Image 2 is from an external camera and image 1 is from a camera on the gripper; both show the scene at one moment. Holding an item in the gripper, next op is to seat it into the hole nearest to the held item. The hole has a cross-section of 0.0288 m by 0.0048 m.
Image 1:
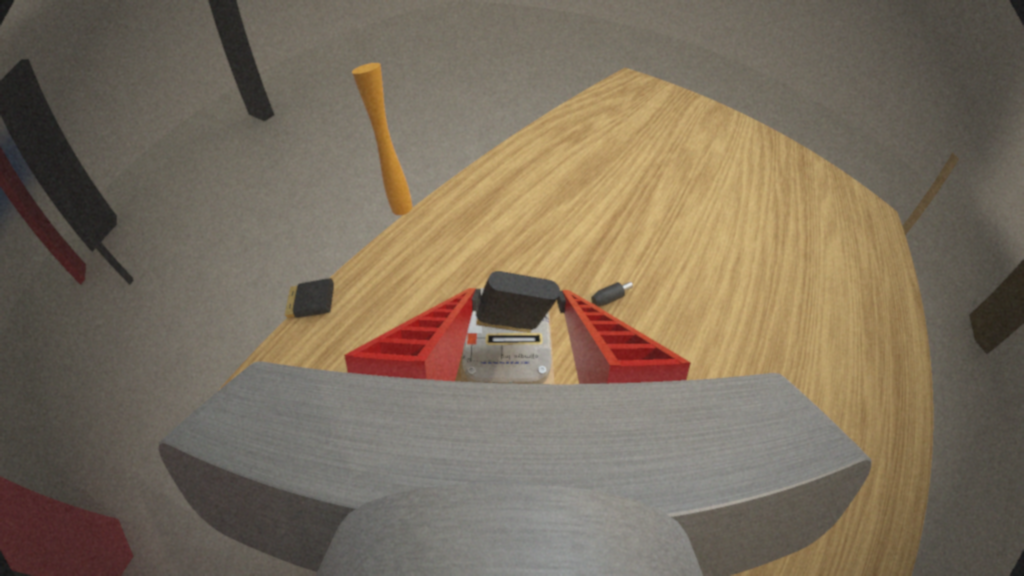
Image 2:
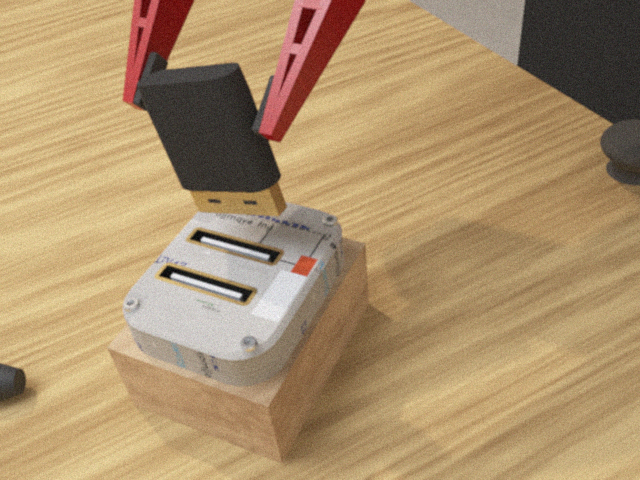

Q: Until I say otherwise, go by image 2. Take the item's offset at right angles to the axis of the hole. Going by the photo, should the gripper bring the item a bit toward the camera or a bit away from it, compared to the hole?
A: A bit away from the camera, 3 mm.
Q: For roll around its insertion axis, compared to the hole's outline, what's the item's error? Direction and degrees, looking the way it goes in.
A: Clockwise 2°
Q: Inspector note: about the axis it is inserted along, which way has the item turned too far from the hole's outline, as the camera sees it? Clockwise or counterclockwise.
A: clockwise
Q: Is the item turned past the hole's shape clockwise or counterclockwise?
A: clockwise
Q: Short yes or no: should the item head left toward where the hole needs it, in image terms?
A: Yes
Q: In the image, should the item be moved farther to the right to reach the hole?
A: No
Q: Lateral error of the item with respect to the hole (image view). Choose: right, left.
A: Right
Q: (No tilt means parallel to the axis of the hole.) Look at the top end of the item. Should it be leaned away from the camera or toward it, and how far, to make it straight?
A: Toward the camera, 12 degrees
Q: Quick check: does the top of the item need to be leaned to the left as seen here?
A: No.
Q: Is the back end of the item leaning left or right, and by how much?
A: Left, 9°
